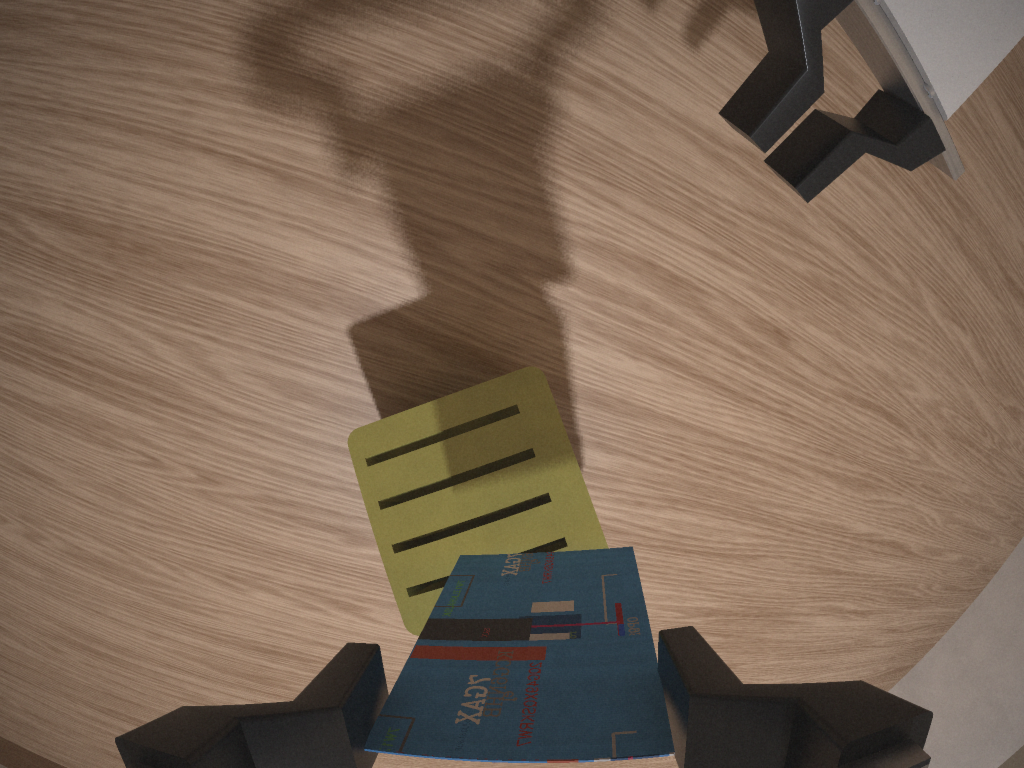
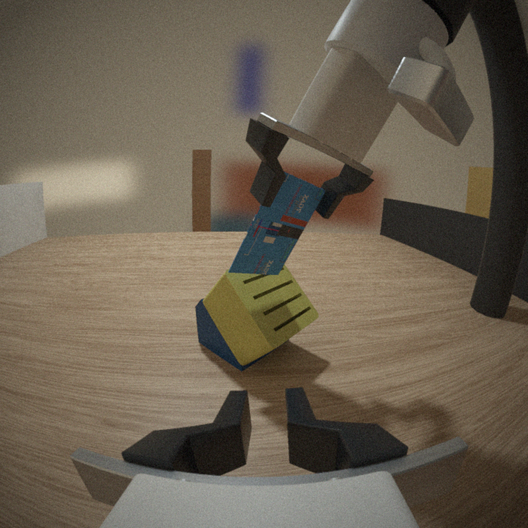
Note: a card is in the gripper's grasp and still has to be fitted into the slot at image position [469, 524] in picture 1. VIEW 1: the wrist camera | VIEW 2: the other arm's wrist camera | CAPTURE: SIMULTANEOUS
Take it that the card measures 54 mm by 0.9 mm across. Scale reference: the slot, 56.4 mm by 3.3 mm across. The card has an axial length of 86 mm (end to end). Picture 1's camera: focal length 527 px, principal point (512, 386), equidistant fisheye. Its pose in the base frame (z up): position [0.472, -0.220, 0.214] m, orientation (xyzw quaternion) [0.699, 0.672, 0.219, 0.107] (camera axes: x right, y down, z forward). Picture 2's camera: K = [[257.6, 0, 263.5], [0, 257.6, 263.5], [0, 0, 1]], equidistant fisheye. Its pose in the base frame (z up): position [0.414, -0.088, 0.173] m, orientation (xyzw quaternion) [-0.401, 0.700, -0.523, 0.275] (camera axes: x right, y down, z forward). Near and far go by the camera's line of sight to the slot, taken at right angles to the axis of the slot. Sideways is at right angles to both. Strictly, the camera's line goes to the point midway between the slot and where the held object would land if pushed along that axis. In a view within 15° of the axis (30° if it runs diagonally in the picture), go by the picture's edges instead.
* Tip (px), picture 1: (545, 553)
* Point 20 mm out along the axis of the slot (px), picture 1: (459, 526)
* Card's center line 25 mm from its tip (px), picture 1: (539, 592)
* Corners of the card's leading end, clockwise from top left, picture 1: (464, 554), (628, 546), (628, 549), (464, 557)
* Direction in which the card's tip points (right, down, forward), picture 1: [0.12, -0.13, 0.98]
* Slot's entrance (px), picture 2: (274, 288)
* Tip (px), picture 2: (255, 273)
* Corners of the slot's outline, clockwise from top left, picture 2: (252, 296), (291, 279), (293, 282), (254, 299)
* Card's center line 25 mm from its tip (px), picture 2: (268, 249)
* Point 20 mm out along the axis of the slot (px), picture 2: (287, 277)
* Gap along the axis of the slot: 10 mm
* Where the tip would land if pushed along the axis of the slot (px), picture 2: (249, 279)
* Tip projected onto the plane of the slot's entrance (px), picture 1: (545, 550)

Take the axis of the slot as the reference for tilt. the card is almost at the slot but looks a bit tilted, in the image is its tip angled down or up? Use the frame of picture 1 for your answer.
its tip is angled up.

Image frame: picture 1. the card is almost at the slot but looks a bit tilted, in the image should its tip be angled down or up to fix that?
its tip should be angled down.

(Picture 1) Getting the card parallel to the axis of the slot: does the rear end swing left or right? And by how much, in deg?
3° right

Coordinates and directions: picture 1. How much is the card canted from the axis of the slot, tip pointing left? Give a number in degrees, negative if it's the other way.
-3

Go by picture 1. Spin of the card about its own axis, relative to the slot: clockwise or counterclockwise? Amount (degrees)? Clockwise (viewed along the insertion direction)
16° clockwise

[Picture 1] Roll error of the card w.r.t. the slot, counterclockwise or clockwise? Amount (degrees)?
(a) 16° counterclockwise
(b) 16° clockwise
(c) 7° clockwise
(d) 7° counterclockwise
b

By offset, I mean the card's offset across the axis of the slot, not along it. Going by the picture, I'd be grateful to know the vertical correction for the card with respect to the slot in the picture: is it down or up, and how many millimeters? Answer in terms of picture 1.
Up, 9 mm

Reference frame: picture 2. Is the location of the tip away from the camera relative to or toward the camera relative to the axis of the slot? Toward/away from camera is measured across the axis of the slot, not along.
Toward

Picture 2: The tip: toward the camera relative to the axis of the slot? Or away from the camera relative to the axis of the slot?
Toward
